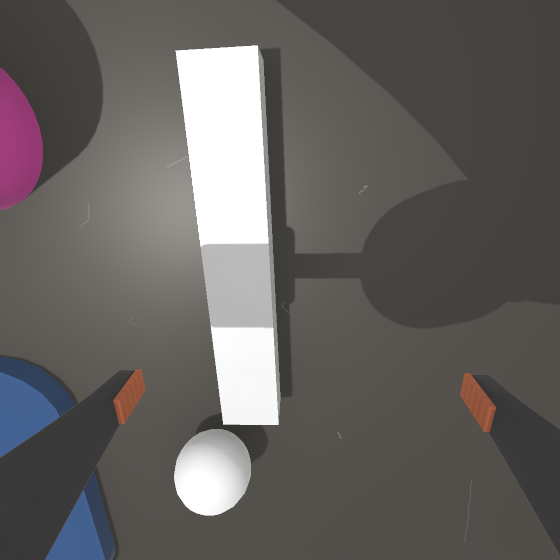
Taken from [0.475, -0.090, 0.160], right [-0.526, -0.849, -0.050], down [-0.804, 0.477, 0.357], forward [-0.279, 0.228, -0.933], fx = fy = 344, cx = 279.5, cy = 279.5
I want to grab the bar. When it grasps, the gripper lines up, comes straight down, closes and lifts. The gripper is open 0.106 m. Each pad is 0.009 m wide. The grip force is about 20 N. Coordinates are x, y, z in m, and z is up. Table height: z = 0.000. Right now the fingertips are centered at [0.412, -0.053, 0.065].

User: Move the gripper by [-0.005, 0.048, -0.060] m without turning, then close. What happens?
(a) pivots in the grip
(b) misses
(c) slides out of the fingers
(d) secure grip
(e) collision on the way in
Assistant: d

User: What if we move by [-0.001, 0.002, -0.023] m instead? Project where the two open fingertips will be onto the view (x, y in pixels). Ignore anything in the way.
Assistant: [165, 347] and [431, 350]

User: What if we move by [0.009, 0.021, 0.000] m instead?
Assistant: [82, 384] and [390, 389]

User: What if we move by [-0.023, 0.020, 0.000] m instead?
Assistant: [141, 445] and [430, 452]

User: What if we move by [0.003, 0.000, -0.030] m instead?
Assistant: [169, 330] and [426, 332]

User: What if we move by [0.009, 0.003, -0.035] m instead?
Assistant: [159, 317] and [408, 318]

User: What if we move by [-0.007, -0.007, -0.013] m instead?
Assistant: [182, 363] and [471, 367]

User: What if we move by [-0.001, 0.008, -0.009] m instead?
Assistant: [140, 375] and [429, 379]
